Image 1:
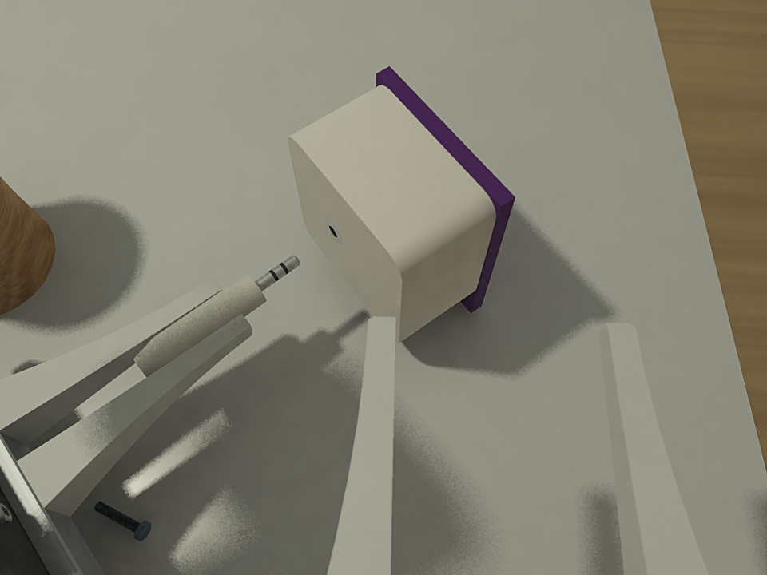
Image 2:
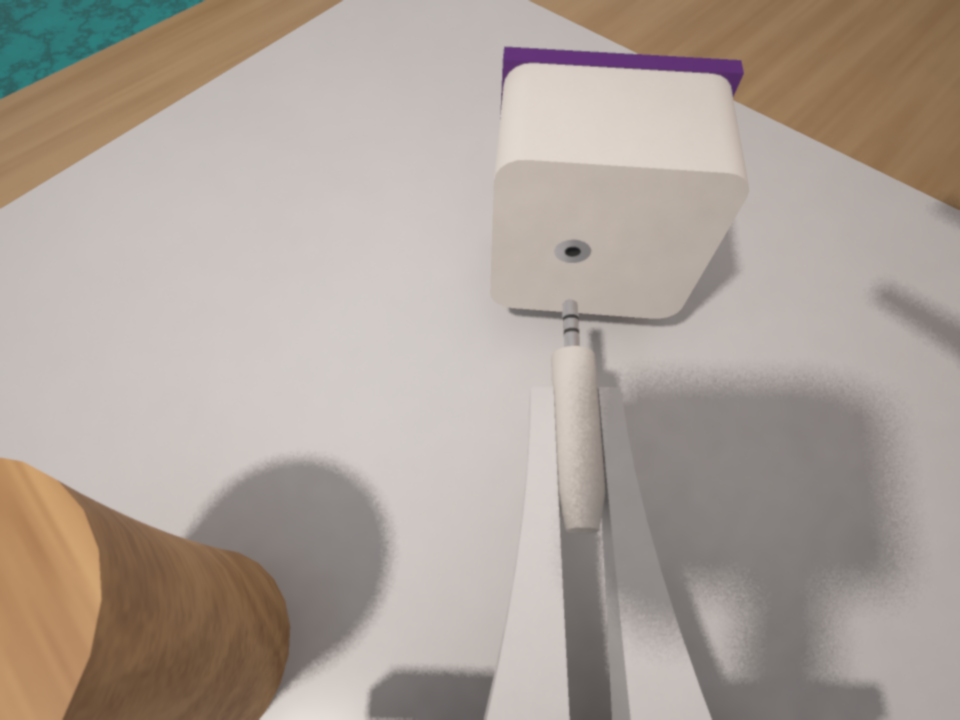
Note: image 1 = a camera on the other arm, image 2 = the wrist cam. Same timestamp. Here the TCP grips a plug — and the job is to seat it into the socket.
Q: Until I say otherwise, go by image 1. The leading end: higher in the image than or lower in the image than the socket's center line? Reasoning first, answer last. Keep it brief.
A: Leading end at [297, 259], socket at [333, 231]
Gap along the axis ≈ 12.3 mm
Pushed straight in, it lands at [333, 236]
Its miss has a component of 4.5 px toward the bottom of the picture
Scale that way ≈ 3.55 px/mm
Offset = 4.5 / 3.55 = 1.3 mm
So: lower
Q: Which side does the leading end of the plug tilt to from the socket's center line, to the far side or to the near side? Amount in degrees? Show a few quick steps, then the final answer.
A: If it were straight, the plug would be seen about 80° from end-on
It's seen about 78° from end-on
Its tail end leans 80 - 78 = 2° to the near side, so its leading end points to the far side
So: 2 degrees to the far side
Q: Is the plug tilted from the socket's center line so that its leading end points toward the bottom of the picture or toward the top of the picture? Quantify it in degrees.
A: 3 degrees up
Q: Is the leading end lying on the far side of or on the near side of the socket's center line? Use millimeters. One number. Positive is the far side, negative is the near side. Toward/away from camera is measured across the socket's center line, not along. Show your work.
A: Image 1: leading end at [297, 259], socket at [333, 231]
Image 2: leading end at [569, 302], socket at [572, 251]
Let g be the gap along the axis, d the offset away from image 1's camera, and s the offset downward in image 1
s ≈ 1.3 mm
In image 1 it looks 12.6 mm out along the axis: 0.97 g + 0.24 d = 12.6
In image 2 it looks -0.5 mm across the axis (right is positive): -0.58 d + 0.82 s = -0.5
Solving: g = 12.3 mm, d = 2.7 mm
So: 2.7
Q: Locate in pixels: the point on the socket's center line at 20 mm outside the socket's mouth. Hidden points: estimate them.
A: [272, 268]
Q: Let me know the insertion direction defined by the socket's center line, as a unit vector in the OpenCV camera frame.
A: [0.81, -0.53, 0.25]
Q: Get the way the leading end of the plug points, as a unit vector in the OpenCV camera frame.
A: [0.77, -0.57, 0.27]
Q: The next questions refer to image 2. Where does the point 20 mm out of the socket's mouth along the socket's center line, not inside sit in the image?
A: [571, 324]
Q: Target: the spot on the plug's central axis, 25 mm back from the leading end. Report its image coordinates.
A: [575, 403]
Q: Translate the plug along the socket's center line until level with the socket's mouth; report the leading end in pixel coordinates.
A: [570, 259]
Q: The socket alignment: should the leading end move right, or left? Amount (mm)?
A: 0.5 mm right
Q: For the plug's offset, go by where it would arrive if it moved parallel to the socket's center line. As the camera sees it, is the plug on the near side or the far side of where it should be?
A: the far side
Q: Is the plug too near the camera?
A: No
